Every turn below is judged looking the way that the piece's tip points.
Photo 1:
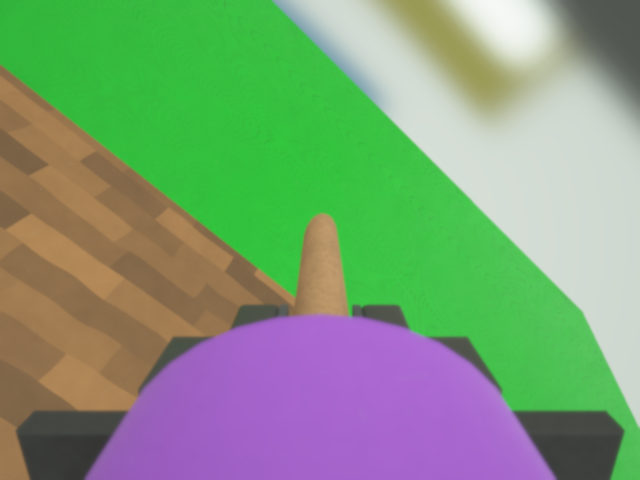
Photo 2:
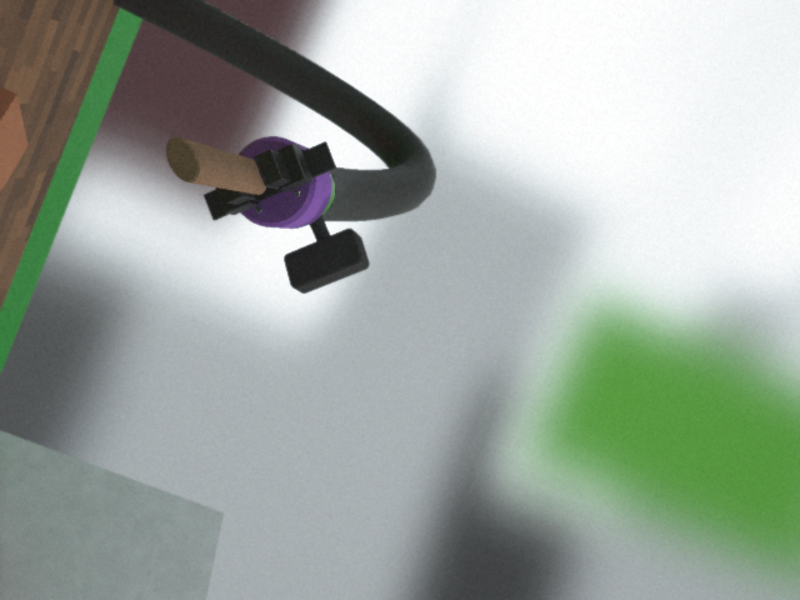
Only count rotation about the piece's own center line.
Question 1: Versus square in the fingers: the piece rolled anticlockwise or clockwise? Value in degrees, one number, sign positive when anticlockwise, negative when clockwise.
-8
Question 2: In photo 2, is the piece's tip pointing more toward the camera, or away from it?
Toward
